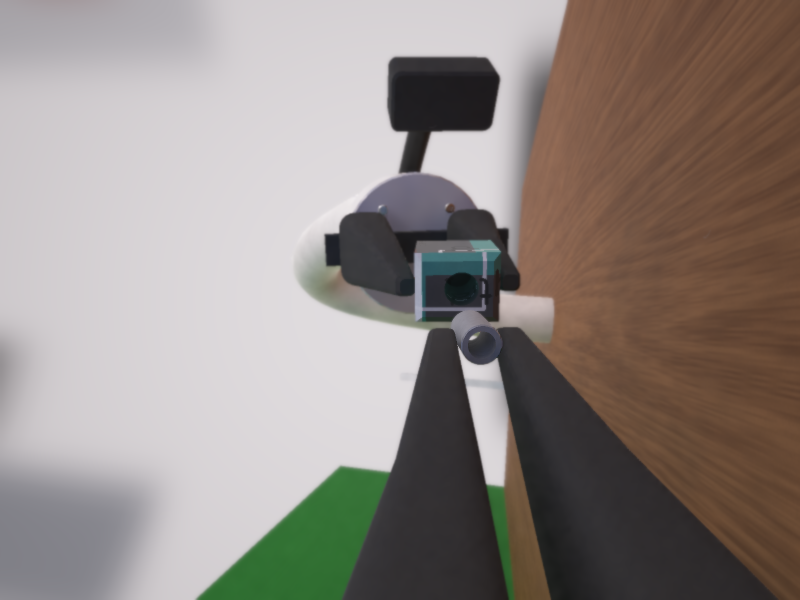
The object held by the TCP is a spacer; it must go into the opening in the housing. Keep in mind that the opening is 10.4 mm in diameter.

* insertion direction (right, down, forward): [0.06, -0.24, 0.97]
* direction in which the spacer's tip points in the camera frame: [-0.05, -0.18, 0.98]

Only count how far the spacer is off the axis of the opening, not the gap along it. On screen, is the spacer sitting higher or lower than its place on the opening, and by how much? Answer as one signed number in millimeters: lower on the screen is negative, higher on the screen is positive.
-4.2 mm

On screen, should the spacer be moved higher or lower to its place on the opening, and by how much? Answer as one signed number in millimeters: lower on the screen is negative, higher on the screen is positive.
+4.2 mm
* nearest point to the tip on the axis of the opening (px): (467, 312)

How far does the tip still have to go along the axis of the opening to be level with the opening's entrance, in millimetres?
Unclear when looking along the axis: about 20 to 36 mm. A look from the side would settle it.
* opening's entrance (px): (461, 289)
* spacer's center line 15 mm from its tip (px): (481, 344)

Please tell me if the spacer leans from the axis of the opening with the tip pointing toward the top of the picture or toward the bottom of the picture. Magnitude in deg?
down, 4°
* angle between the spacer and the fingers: 20°
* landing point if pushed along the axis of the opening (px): (462, 302)
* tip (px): (468, 328)

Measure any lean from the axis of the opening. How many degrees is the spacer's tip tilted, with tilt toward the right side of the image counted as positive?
-6°
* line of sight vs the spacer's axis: 17°
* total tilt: 7°
